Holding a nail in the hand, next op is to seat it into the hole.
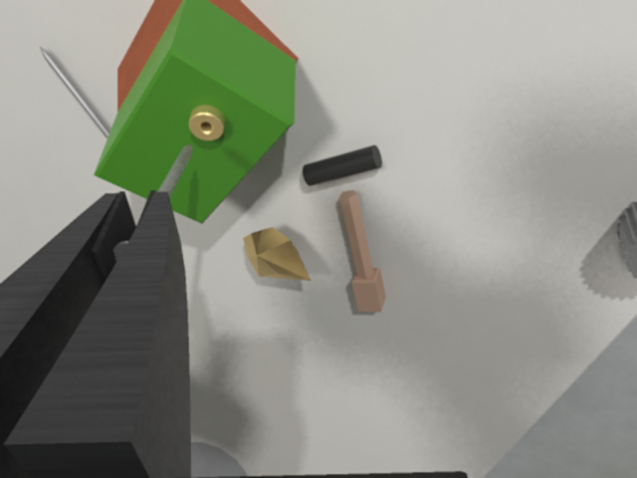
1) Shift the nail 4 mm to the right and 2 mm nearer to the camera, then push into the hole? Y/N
No. Swing the nail's back end 6.2° to the right and 17.4° further from the camera, pivoting on its tip. Then make that move, and slide it straight in.
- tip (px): (190, 145)
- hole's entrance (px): (206, 127)
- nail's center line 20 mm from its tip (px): (177, 169)
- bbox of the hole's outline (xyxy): [200, 123, 211, 132]
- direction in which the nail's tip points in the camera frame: [-0.01, -0.52, 0.85]
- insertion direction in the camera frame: [-0.02, -0.77, 0.64]
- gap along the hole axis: 9 mm
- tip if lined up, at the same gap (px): (202, 144)
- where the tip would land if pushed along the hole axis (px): (194, 128)
